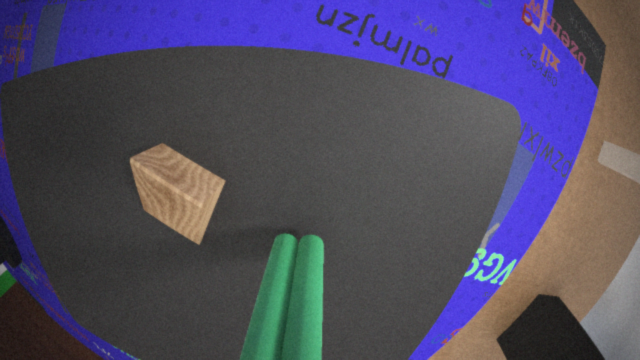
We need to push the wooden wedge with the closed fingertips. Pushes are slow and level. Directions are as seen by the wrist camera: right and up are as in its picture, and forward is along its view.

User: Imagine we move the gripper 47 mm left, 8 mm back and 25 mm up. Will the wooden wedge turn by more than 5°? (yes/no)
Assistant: yes

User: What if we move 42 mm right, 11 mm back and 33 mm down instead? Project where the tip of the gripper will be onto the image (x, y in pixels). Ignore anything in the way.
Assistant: (389, 319)

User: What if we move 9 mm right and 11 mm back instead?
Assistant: (318, 255)

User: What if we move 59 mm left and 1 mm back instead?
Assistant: (183, 241)
